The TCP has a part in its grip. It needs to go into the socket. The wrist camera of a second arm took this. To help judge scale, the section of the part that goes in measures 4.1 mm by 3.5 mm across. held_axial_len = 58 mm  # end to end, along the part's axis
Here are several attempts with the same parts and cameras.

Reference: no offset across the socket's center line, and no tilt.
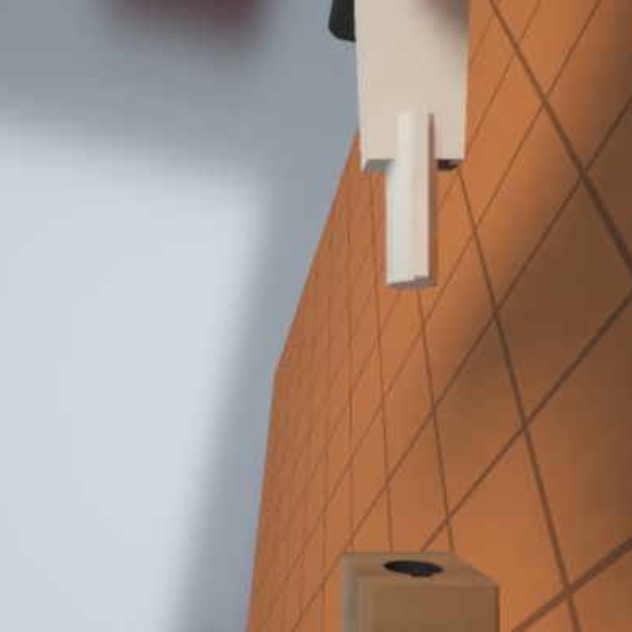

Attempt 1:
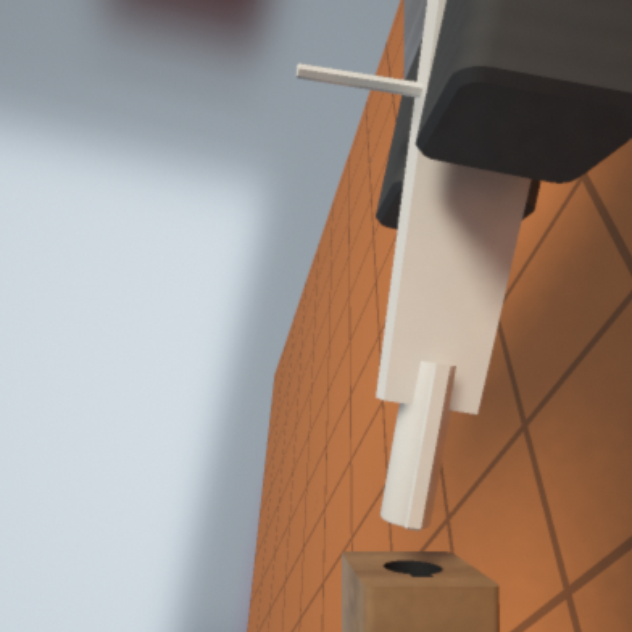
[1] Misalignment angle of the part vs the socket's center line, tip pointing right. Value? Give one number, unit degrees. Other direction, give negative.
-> -10

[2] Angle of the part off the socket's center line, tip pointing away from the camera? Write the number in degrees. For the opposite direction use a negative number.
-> +4

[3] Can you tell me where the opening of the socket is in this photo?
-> [412, 567]

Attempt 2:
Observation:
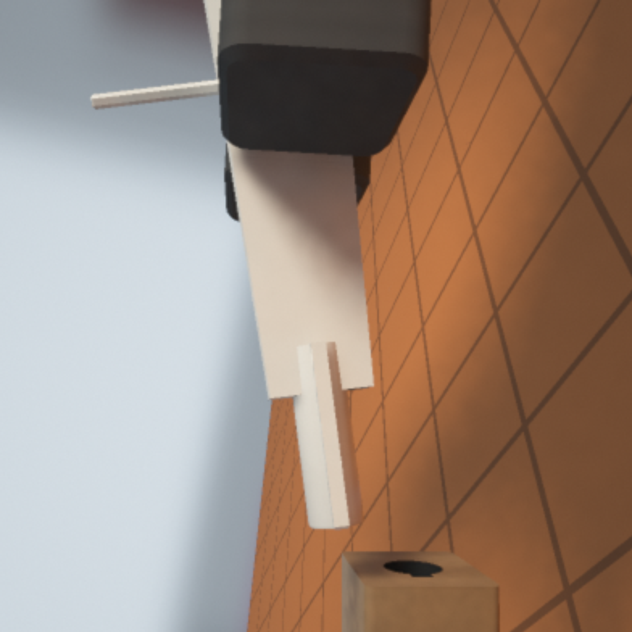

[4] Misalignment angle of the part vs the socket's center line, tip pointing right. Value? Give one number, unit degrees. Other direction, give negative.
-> +7

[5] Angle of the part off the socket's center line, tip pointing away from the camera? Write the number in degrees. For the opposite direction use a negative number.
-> -1

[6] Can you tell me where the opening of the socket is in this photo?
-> [412, 567]

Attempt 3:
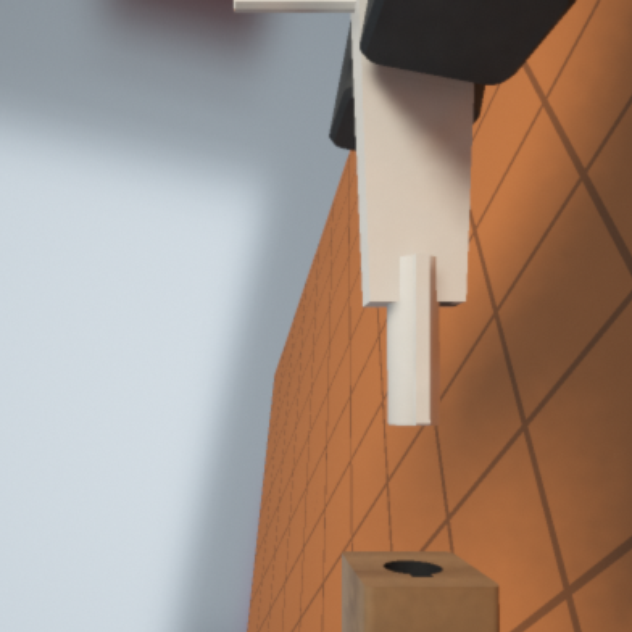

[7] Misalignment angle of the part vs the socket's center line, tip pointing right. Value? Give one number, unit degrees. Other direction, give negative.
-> 0

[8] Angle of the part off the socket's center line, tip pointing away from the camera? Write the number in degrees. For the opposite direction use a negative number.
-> 0

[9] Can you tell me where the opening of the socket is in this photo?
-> [412, 567]

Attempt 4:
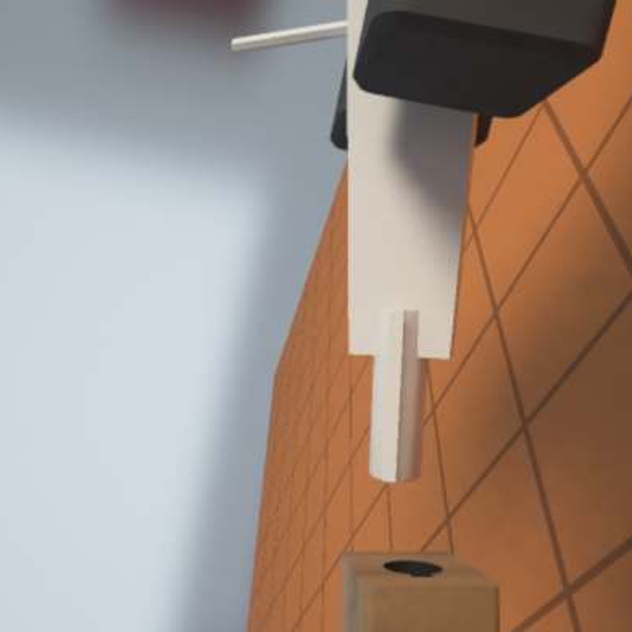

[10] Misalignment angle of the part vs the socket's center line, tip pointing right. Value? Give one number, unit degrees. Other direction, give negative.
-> -3

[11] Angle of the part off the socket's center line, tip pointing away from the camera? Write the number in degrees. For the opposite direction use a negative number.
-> +10

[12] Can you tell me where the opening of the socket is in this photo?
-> [412, 567]

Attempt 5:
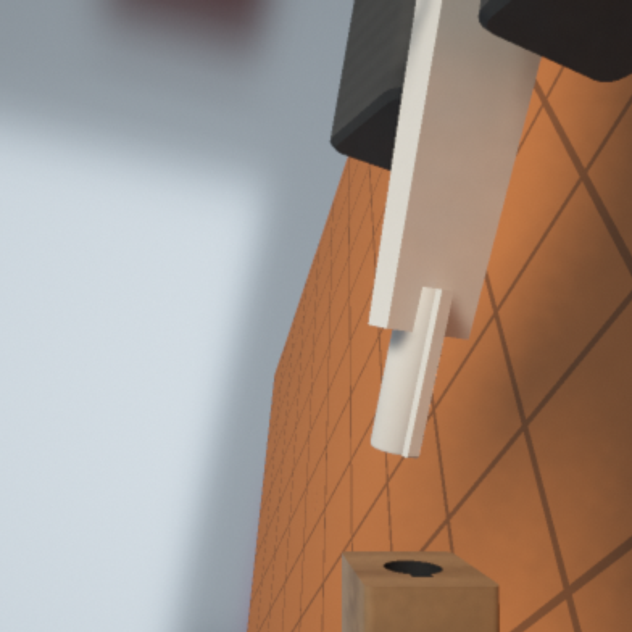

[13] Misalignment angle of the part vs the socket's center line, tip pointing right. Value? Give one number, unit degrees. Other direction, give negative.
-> -11

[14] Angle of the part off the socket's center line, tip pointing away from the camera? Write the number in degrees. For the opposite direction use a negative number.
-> +9

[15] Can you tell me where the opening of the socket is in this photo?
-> [412, 567]

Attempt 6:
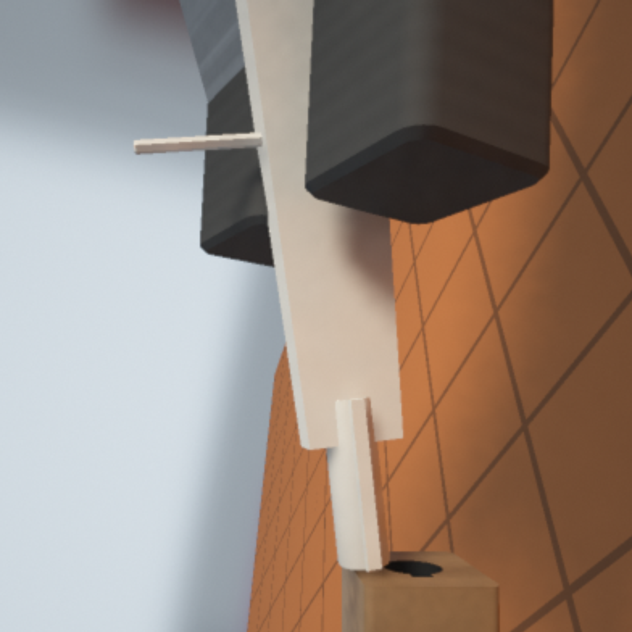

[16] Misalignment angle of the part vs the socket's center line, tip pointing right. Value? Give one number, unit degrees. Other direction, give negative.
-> +6

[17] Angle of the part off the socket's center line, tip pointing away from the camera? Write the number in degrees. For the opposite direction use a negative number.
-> +4

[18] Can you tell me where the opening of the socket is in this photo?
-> [412, 567]

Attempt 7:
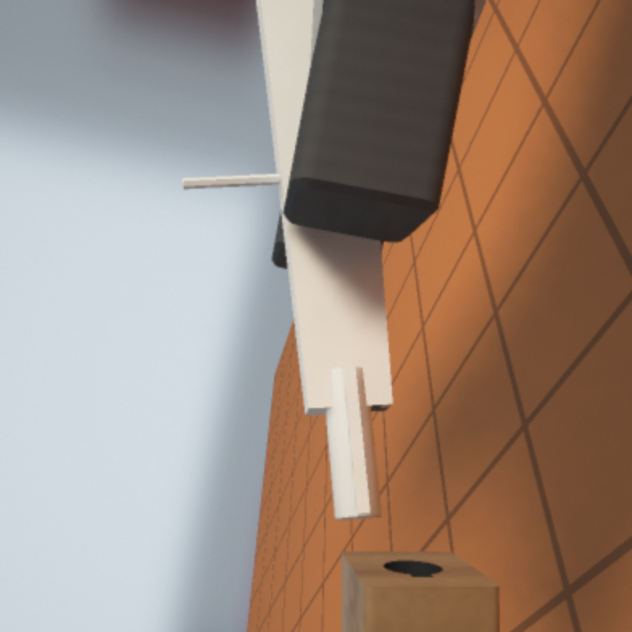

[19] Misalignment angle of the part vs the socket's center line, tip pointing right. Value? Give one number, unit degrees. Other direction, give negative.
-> +6

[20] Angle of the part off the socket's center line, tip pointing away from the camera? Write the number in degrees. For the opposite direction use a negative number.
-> -13

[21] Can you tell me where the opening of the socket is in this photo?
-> [412, 567]
